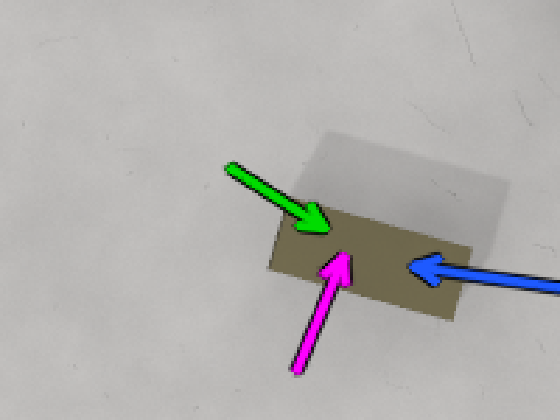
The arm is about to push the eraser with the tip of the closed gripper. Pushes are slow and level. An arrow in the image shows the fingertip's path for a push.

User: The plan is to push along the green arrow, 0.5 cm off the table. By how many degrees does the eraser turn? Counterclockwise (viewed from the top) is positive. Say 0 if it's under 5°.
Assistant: 0
